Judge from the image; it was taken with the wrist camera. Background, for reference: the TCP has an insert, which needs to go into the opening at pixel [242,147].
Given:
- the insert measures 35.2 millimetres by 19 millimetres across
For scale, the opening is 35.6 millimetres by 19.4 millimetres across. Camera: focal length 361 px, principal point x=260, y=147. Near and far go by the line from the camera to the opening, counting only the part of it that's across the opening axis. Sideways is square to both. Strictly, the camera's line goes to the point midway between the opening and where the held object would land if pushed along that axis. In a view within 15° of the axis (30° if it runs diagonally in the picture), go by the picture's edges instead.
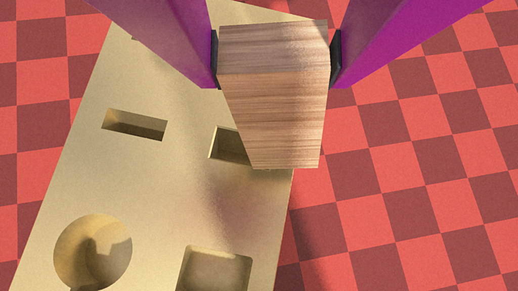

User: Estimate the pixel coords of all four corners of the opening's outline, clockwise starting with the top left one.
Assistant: x=217, y=126, x=275, y=139, x=269, y=169, x=209, y=156
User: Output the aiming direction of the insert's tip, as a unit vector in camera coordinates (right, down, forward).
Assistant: [0.11, 0.37, 0.92]
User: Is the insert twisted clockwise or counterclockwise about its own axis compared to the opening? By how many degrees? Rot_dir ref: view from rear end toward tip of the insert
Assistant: 10 degrees counterclockwise
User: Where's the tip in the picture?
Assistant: x=285, y=152
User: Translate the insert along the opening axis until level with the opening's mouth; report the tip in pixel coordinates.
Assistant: x=280, y=159
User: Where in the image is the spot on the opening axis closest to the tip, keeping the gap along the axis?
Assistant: x=244, y=140
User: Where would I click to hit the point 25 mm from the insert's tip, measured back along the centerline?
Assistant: x=282, y=134
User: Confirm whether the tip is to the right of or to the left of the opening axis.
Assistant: Right
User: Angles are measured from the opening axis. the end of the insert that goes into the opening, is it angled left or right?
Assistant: right
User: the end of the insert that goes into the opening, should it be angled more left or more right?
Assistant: left
